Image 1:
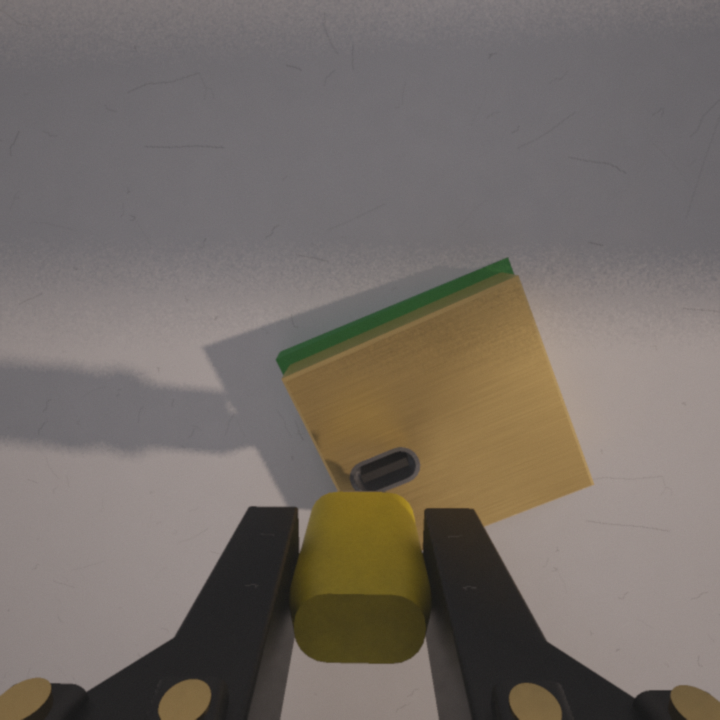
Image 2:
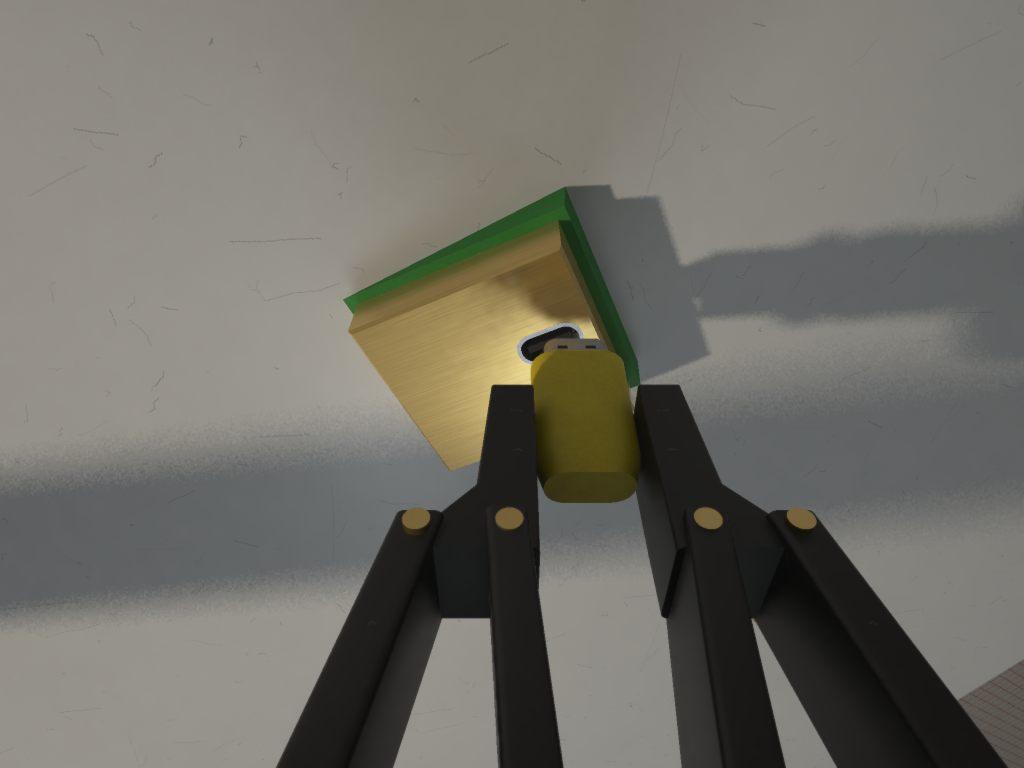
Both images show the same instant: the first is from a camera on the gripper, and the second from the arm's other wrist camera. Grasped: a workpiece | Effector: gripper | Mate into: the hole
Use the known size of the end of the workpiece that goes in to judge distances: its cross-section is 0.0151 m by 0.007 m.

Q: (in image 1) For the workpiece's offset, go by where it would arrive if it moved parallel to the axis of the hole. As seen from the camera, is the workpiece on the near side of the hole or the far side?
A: far
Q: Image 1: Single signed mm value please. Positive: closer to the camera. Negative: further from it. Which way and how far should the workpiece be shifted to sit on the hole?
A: 4.0
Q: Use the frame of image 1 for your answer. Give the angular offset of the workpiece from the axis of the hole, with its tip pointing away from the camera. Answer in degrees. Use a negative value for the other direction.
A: 7
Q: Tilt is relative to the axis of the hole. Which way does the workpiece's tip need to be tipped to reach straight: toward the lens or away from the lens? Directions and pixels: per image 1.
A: Toward the lens, by 7°.
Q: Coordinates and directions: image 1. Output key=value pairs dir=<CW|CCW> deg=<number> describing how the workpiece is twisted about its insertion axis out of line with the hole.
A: dir=CW deg=24
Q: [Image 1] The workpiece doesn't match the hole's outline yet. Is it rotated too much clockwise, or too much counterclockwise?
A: It's rotated too much clockwise.
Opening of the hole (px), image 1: (384, 471)
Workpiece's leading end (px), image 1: (362, 505)
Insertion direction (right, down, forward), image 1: [0.01, -0.23, 0.97]
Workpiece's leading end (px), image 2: (574, 348)
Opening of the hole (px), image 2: (550, 344)
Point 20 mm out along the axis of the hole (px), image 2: (554, 393)
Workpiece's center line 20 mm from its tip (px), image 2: (581, 408)
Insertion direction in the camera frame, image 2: [0.00, -0.62, 0.79]
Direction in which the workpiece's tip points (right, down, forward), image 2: [-0.01, -0.71, 0.70]
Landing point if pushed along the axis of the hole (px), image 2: (572, 330)
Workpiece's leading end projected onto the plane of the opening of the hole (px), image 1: (362, 487)
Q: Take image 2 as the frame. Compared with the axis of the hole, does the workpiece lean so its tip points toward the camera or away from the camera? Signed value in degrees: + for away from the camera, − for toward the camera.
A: -7
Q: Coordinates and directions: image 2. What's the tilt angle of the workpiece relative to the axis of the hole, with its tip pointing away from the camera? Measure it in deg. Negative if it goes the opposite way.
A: -7
